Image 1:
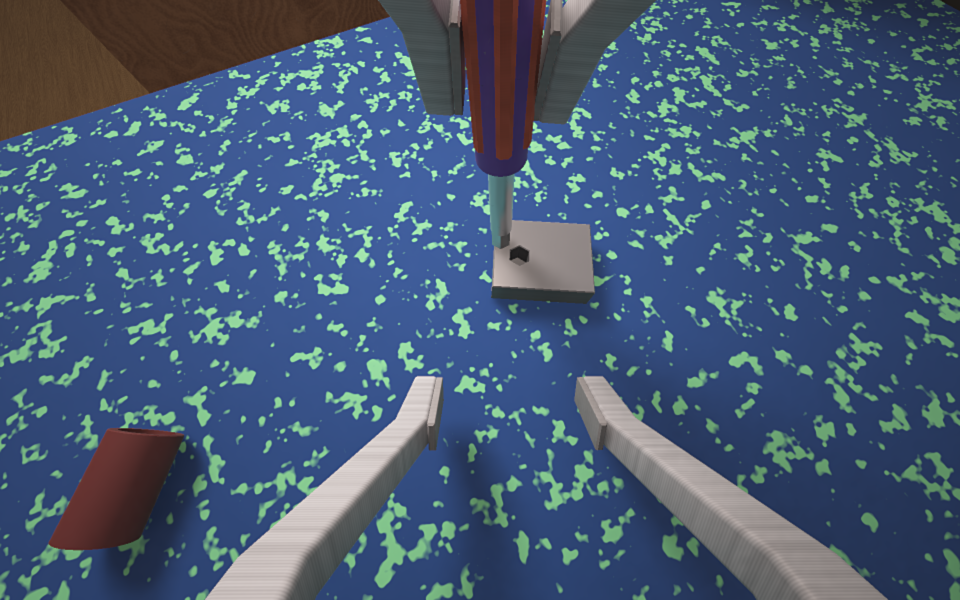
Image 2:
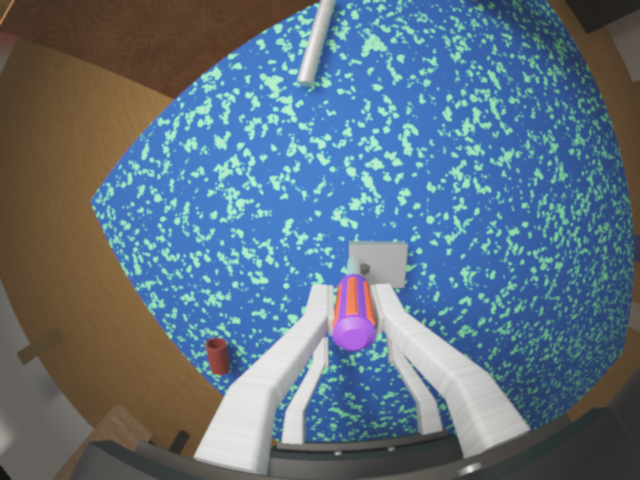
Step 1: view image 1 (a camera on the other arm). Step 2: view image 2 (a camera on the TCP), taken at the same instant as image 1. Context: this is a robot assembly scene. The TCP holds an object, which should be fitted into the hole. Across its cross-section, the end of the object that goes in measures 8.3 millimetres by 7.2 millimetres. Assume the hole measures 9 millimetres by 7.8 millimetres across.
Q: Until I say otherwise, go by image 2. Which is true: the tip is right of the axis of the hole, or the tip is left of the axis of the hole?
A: left

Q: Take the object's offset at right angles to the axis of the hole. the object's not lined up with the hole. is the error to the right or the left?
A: to the left

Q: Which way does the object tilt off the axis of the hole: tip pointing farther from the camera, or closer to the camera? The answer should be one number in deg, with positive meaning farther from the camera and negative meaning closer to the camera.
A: 1

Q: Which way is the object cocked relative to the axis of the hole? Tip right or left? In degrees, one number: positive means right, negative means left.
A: 3

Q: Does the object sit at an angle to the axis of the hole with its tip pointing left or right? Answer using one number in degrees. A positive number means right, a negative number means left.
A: 3

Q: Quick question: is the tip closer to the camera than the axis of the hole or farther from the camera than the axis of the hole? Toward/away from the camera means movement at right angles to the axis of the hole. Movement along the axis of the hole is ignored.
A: closer

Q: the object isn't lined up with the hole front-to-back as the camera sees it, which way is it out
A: forward, toward the camera
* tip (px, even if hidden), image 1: (501, 241)
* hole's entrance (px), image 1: (519, 255)
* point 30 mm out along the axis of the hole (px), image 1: (530, 209)
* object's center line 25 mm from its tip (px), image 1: (501, 201)
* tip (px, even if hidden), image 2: (353, 261)
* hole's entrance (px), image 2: (364, 269)
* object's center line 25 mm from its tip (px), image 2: (353, 273)
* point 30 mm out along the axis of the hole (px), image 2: (370, 286)
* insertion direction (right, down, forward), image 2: [0.03, -0.17, 0.98]
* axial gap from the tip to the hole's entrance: 0.3 mm
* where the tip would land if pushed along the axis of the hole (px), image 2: (353, 261)
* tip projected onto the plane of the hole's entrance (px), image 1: (500, 241)
